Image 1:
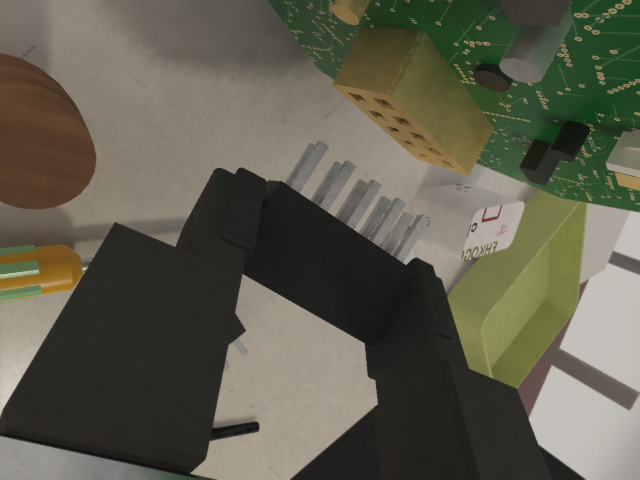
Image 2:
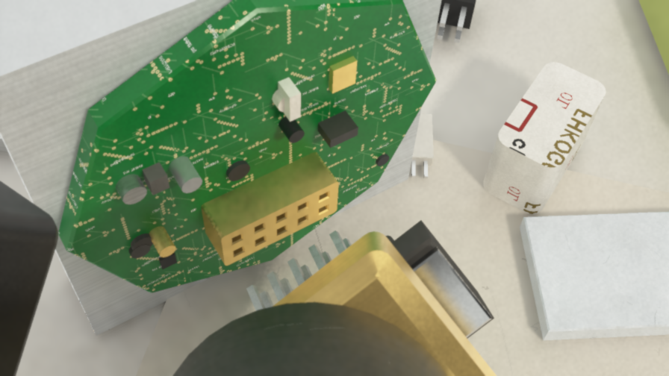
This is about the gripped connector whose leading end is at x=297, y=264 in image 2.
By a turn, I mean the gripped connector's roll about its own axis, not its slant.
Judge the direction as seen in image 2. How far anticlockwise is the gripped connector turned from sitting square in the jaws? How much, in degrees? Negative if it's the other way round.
2.3

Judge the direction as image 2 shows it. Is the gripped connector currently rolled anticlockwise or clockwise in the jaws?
Anticlockwise

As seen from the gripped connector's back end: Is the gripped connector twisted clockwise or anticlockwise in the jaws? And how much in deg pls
Anticlockwise, 2.3°

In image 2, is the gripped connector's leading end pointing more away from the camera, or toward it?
Away

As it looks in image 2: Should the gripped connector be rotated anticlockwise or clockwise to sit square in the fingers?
Clockwise
